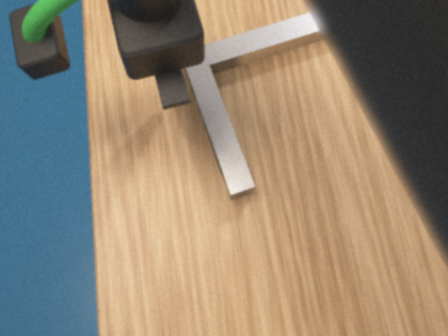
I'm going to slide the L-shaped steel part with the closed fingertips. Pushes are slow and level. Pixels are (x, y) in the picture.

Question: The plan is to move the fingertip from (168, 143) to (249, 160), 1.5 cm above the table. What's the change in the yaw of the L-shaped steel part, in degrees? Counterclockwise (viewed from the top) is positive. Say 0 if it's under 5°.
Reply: 16

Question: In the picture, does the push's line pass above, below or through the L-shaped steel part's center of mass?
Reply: Below it

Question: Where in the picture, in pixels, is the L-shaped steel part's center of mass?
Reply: (249, 76)
